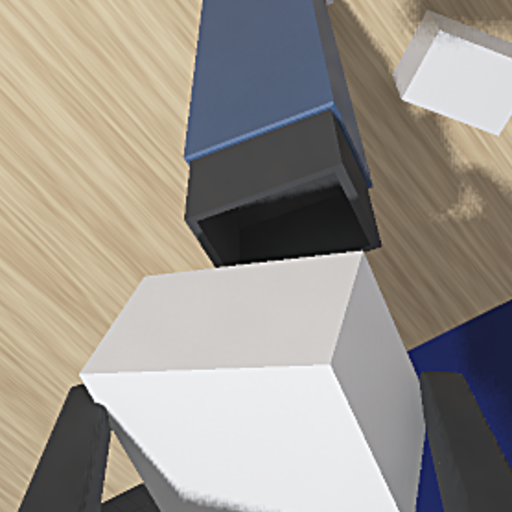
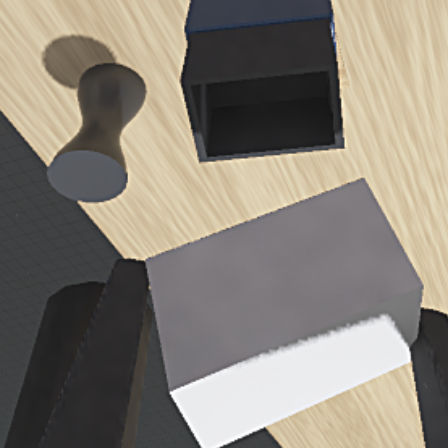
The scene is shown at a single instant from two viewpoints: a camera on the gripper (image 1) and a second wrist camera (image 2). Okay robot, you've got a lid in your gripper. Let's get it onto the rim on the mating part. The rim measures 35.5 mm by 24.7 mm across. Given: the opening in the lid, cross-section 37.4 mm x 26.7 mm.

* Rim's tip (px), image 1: (284, 233)
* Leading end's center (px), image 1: (280, 335)
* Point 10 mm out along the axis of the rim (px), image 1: (287, 269)
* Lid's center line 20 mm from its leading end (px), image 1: (238, 444)
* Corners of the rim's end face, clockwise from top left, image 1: (183, 219), (342, 163), (382, 246), (233, 295)
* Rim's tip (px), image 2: (265, 115)
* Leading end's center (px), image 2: (267, 257)
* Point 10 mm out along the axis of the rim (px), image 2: (265, 145)
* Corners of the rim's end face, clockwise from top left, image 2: (179, 80), (338, 64), (345, 148), (199, 162)
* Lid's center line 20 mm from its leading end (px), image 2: (305, 366)
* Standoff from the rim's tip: 31.8 mm
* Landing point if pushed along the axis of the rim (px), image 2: (266, 142)
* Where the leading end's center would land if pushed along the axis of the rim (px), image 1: (272, 205)
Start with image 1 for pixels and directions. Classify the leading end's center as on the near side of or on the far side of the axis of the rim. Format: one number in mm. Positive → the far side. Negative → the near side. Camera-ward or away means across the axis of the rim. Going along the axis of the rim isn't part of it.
-7.9
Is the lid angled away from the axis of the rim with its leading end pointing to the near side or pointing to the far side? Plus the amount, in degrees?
Far side, 4°
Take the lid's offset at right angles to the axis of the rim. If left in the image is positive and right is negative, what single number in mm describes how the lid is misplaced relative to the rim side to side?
+2.0 mm
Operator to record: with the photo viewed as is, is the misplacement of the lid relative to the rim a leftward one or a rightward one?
Leftward
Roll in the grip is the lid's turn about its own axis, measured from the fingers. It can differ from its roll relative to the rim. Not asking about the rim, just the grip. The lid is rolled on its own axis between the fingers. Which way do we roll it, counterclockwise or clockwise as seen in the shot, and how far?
Clockwise, 22°
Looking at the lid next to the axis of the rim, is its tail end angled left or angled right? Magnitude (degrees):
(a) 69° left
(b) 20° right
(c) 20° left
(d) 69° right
c
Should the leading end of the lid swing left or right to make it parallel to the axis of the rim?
Left
